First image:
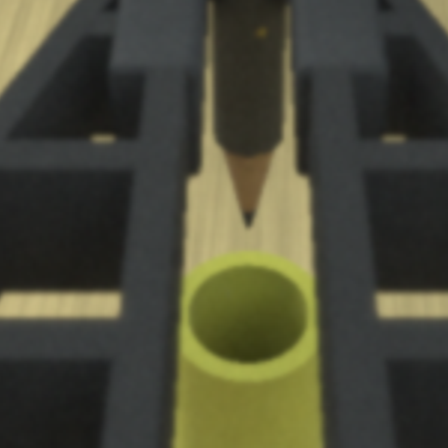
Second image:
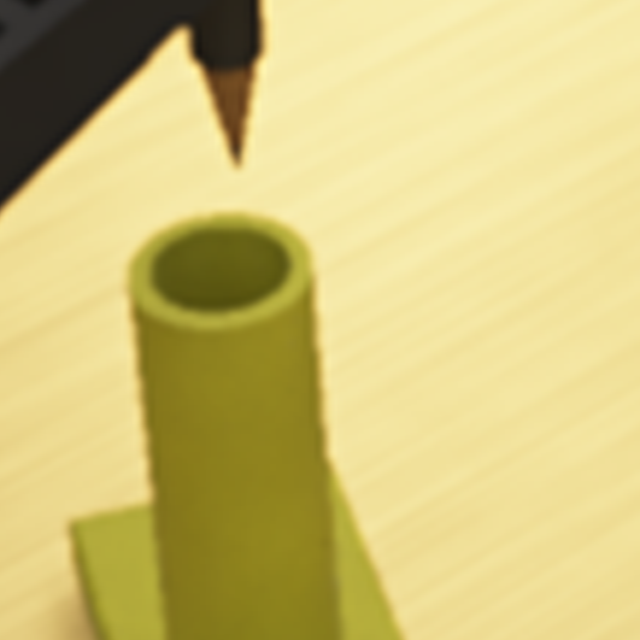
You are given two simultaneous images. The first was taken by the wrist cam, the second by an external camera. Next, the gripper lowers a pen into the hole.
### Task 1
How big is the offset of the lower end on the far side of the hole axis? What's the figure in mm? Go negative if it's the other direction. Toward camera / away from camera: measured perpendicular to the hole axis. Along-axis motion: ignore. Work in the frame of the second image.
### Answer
2

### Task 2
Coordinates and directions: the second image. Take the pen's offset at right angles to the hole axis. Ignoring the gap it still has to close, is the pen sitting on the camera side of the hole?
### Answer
No
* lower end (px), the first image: (248, 226)
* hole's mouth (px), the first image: (248, 312)
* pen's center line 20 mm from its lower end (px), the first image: (248, 105)
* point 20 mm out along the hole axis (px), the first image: (248, 200)
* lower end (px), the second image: (237, 168)
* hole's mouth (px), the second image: (220, 268)
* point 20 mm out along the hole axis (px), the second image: (206, 121)
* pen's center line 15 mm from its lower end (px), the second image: (227, 55)
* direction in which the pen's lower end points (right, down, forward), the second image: [-0.02, 0.83, 0.55]
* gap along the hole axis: 12 mm
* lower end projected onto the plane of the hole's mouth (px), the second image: (245, 254)
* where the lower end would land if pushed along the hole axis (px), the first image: (248, 290)

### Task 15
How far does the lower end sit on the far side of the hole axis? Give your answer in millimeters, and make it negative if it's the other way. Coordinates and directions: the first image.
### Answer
3

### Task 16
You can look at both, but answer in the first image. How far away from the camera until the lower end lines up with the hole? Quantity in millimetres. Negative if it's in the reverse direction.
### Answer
-3
